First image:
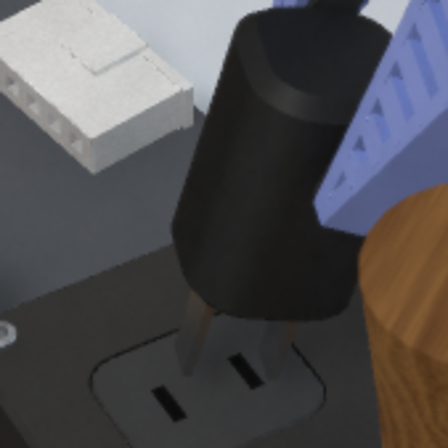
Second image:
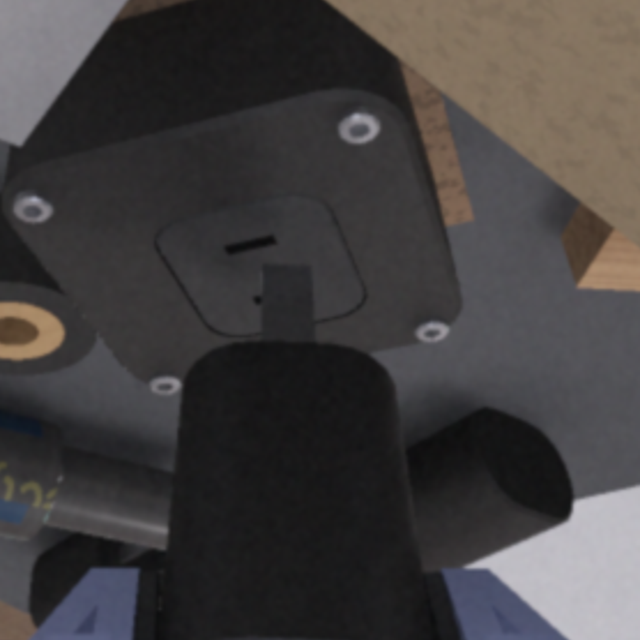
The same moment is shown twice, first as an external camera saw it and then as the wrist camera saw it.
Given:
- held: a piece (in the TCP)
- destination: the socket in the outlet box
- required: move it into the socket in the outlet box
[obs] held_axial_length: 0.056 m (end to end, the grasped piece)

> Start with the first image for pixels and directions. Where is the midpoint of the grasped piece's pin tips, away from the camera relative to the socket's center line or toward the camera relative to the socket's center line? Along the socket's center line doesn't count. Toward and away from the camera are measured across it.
toward
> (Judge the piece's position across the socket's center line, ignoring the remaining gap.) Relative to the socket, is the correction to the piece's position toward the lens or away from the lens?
Away from the lens
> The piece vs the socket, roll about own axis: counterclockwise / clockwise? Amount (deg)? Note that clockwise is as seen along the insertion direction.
19° clockwise
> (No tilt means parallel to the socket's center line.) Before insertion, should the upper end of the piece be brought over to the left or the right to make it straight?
left
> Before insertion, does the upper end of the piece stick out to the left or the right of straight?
right
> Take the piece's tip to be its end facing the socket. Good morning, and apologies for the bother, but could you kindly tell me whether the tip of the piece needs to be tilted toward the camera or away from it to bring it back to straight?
Away
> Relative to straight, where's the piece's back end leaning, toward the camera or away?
It's leaning away from the camera.
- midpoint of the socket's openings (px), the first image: [207, 387]
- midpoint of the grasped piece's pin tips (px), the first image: [224, 364]
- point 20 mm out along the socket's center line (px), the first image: [209, 291]
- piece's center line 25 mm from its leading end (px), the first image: [271, 231]
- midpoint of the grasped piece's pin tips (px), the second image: [284, 305]
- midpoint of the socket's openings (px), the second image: [264, 271]
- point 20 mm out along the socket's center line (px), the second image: [274, 405]
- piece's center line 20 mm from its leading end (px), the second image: [287, 423]
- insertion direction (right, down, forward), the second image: [-0.02, -0.70, 0.71]
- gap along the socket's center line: 0.007 m
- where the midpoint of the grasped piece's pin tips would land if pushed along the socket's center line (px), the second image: [280, 262]
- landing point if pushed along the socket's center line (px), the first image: [224, 396]
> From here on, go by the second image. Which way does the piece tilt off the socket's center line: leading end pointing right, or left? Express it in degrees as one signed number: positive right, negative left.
3
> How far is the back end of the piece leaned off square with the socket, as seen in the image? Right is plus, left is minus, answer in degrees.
-3°
